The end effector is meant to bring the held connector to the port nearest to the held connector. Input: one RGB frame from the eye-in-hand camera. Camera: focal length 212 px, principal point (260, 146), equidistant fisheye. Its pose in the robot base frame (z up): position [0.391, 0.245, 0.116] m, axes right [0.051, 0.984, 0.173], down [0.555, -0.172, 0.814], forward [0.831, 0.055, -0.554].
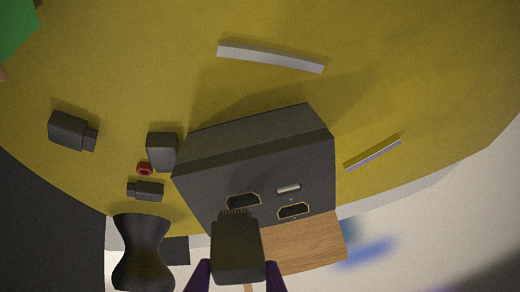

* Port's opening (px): (242, 200)
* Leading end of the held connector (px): (234, 215)
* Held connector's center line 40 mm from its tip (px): (238, 267)
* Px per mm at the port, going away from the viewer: 1.0
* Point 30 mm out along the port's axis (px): (243, 237)
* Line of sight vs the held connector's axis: 44°
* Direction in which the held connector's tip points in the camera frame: [-0.14, -0.43, 0.89]
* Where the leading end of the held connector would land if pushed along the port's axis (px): (234, 205)

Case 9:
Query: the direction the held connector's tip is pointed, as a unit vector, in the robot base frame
[0.49, -0.01, -0.87]

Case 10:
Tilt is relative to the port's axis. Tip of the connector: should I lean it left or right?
Right.

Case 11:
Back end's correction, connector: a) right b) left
b

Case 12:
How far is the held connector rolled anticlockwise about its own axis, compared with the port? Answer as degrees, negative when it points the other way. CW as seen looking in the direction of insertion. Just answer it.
-13

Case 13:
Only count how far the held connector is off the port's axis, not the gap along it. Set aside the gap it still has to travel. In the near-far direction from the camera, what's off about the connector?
It's too far from the camera.

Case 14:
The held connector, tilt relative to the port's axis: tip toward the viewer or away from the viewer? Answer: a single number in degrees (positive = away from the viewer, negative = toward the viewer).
5

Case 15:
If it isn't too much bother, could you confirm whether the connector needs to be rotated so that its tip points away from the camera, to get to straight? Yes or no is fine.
No

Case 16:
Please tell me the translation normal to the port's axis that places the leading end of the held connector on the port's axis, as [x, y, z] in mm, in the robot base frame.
[-2.9, 5.9, -1.0]

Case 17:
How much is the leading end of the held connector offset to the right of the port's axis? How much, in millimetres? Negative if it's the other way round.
-5.3
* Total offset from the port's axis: 6.7 mm
